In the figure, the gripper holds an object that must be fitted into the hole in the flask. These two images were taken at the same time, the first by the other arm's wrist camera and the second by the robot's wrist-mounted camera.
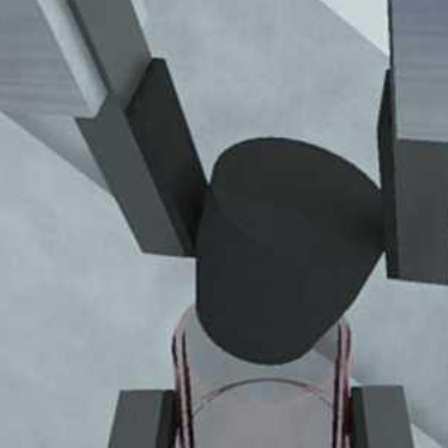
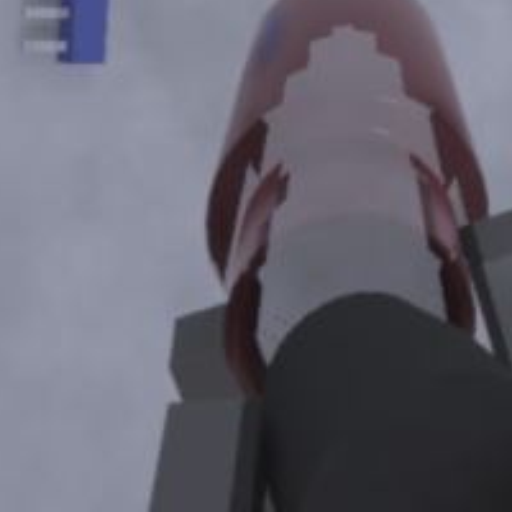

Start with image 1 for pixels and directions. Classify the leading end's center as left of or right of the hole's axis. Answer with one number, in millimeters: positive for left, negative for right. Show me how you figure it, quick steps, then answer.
Leading end at [258, 310], hole at [262, 334]
Gap along the axis ≈ 6.8 mm
Pushed straight in, it lands at [258, 343]
Its miss has a component of 3.5 px left
Scale that way ≈ 5.98 px/mm
Offset = 3.5 / 5.98 = 0.6 mm
Answer: 0.6

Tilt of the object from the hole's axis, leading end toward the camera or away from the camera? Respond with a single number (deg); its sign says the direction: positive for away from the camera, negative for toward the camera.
7

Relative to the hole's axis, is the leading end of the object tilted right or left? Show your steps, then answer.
Leading end at [258, 310]
20 mm back along its center line: [295, 218]
If it were straight, that would be at [256, 206]
The difference has a component of 38.5 px right
At about 6.65 px/mm, that's 38.5 / 6.65 = 5.8 mm
Its rear end leans asin(5.8 / 20) = 17° that way, so its leading end points left
Answer: Left

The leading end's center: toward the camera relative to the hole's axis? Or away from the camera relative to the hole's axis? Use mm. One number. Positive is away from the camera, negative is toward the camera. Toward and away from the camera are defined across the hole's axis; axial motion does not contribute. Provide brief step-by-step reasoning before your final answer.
Image 1: leading end at [258, 310], hole at [262, 334]
Image 2: leading end at [352, 377], hole at [351, 330]
Let g be the gap along the axis, d the offset away from image 1's camera, and s the offset to the right in image 1
s ≈ -0.6 mm
In image 1 it looks 3.6 mm out along the axis: 0.73 g + 0.68 d = 3.6
In image 2 it looks 5.1 mm out along the axis: 0.47 g - 0.84 d - 0.26 s = 5.1
Solving: g = 6.8 mm, d = -2.1 mm
Answer: -2.1
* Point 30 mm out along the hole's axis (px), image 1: [259, 180]
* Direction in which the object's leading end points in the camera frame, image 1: [-0.32, 0.83, 0.45]
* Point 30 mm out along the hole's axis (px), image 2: [353, 487]
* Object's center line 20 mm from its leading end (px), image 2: [416, 480]
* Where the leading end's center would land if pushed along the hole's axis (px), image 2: [351, 347]
